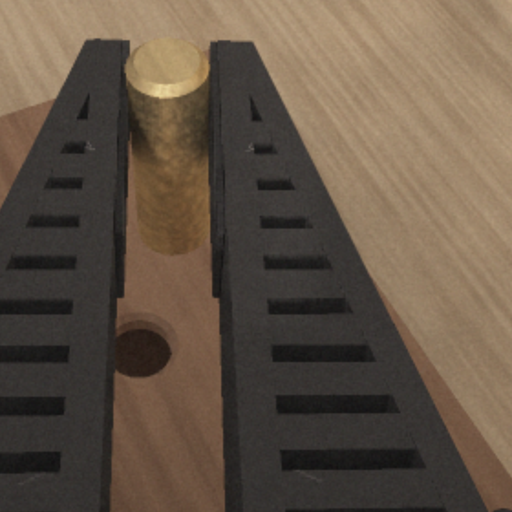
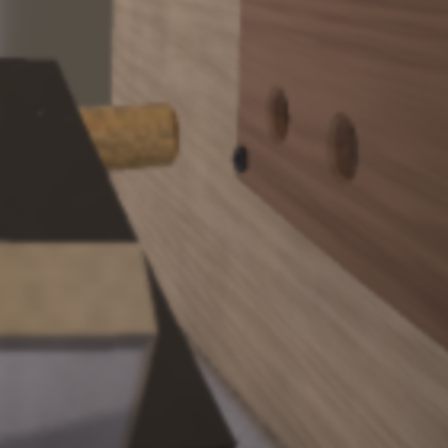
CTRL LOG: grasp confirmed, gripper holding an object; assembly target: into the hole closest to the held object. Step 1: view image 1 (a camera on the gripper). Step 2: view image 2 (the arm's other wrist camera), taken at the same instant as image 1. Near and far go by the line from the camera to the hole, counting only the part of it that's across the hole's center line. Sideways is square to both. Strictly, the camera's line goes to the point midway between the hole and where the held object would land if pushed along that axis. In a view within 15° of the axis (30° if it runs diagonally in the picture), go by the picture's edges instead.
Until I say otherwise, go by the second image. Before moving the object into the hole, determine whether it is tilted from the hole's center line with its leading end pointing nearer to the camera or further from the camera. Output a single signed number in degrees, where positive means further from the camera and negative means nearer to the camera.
-2

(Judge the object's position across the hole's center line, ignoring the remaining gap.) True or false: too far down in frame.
False

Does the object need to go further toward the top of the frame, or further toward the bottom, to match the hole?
Further toward the bottom

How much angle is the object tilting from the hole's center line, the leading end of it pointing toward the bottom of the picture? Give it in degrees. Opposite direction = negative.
-2
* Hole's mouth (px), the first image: (139, 345)
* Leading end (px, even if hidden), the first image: (174, 230)
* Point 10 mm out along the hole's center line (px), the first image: (138, 308)
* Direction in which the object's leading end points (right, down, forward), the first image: [-0.01, 0.67, 0.74]
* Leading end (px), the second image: (174, 133)
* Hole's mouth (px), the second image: (341, 149)
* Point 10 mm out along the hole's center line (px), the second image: (280, 156)
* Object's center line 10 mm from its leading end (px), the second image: (103, 138)
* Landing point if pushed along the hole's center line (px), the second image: (345, 119)
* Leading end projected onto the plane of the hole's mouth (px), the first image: (171, 337)
